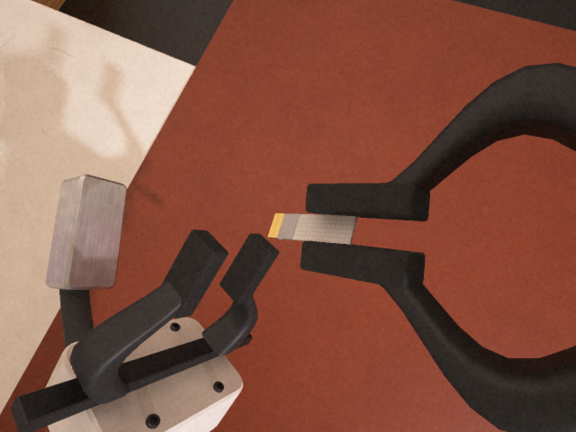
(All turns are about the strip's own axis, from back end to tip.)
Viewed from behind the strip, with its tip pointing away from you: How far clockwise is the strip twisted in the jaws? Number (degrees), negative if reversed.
20
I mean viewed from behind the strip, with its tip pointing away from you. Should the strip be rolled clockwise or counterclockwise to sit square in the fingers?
counterclockwise
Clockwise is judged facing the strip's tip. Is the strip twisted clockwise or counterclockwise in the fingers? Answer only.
counterclockwise
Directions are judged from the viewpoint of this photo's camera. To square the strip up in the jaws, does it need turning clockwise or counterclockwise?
counterclockwise
